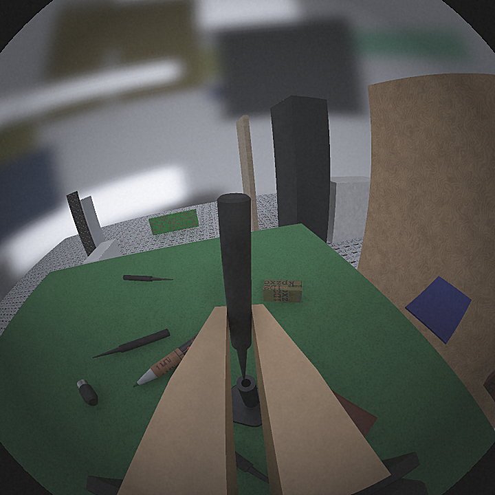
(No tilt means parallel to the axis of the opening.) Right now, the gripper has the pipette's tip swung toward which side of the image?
Left
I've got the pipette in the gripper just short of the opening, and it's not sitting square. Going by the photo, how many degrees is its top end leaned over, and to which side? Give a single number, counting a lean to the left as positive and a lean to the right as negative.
-5°
